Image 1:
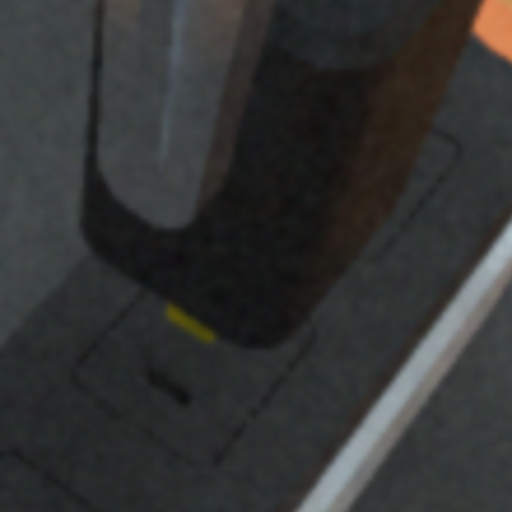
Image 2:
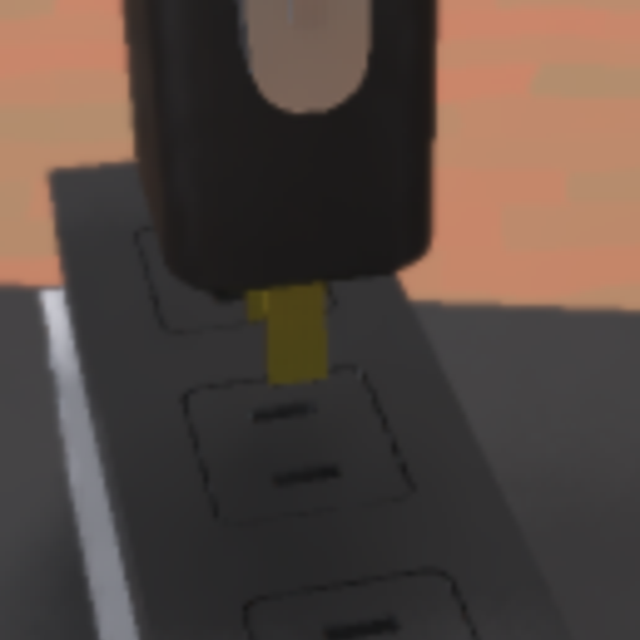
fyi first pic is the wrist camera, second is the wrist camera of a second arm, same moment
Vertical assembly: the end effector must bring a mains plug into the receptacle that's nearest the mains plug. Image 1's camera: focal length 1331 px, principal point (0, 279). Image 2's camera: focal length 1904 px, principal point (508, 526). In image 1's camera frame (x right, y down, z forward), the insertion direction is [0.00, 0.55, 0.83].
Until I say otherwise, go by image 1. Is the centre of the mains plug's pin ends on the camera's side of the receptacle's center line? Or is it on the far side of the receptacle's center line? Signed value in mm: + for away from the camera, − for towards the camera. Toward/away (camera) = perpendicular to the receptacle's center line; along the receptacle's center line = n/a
+2.5
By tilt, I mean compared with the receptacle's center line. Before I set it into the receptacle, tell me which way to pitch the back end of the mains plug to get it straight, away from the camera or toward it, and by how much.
Away from the camera by 2°
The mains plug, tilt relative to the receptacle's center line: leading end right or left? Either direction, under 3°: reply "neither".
neither
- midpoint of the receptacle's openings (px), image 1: (195, 352)
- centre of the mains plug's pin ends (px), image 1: (219, 292)
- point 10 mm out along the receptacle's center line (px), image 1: (205, 311)
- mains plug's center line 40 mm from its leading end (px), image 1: (273, 81)
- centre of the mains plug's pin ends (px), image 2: (285, 348)
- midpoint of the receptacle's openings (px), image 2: (294, 441)
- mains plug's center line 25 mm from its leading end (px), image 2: (278, 148)
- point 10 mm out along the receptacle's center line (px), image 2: (290, 368)
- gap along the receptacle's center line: 10.9 mm
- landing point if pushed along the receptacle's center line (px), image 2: (290, 428)
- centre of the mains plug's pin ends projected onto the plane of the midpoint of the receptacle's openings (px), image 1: (208, 338)
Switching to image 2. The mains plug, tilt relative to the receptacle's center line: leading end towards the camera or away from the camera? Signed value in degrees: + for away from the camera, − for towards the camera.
+2
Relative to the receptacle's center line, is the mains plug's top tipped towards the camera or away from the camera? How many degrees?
towards, 2°
